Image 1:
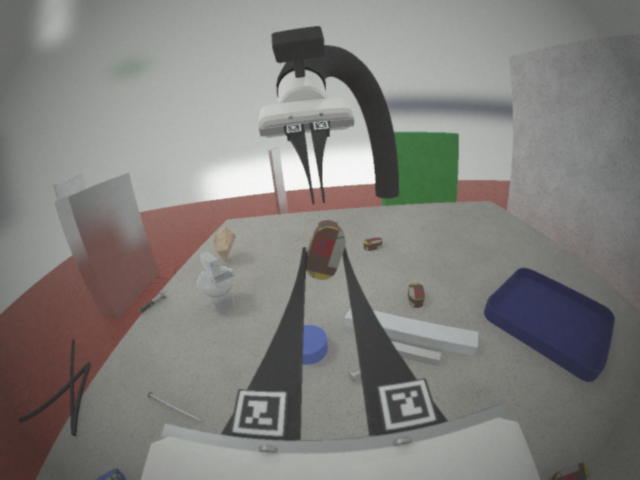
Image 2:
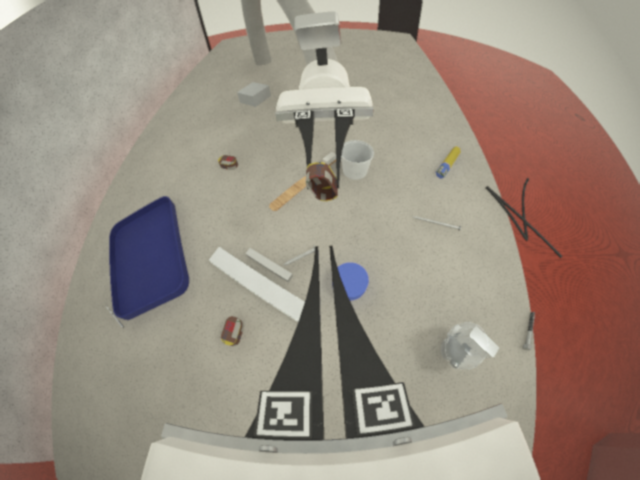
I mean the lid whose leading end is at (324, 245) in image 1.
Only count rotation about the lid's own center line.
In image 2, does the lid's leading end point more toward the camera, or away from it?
Toward
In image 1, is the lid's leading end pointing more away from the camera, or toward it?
Away
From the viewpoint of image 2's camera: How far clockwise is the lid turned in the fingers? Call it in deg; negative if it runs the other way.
-19
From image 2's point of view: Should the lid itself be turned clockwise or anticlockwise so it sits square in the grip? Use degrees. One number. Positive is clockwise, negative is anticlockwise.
19
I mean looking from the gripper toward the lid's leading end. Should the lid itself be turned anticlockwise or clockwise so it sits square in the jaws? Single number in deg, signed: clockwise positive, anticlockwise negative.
-19
